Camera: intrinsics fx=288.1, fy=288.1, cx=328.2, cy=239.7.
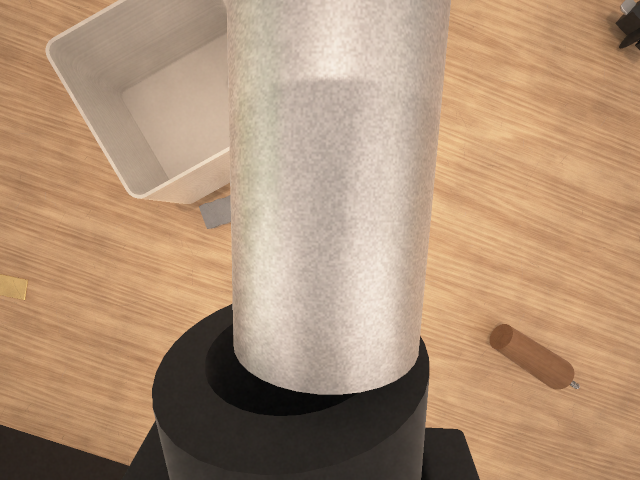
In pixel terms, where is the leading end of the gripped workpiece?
(326, 333)
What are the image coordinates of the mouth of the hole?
(297, 342)
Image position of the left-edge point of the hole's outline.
(209, 349)
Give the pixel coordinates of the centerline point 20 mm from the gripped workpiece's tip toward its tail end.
(330, 211)
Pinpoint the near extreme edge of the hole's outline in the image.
(294, 415)
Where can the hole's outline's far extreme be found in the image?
(298, 302)
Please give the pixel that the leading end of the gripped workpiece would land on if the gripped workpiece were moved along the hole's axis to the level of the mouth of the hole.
(327, 350)
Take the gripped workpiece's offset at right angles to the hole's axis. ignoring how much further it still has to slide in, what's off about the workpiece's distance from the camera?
it's too close
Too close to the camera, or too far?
Too close.
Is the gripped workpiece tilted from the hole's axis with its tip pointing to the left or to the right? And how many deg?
4° left
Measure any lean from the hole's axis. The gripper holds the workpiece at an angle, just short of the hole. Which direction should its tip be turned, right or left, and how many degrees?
Right, 4 degrees
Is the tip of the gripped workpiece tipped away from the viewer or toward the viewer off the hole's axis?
toward
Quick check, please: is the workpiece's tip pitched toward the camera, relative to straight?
Yes
